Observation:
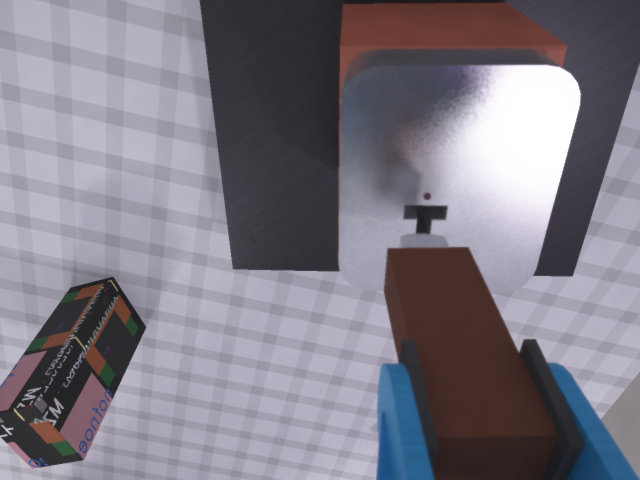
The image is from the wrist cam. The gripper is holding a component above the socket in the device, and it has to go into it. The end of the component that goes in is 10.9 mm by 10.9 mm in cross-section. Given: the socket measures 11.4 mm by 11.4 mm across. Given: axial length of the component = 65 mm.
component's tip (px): (415, 241)
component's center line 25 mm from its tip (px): (435, 302)
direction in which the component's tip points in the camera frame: [-0.02, -0.54, 0.84]
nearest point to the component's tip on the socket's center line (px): (428, 244)
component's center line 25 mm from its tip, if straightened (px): (427, 303)
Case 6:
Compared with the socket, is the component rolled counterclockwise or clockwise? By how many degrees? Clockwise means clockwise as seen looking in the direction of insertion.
1 degree clockwise
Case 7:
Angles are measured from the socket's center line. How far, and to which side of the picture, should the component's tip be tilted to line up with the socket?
4° to the right
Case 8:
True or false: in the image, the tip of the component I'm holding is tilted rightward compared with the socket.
False
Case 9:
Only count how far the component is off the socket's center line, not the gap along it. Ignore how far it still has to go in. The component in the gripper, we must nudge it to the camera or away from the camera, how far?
Away from the camera, 1.6 mm.
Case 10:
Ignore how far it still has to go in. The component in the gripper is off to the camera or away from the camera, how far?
To the camera, 1.6 mm.
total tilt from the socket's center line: 4 degrees
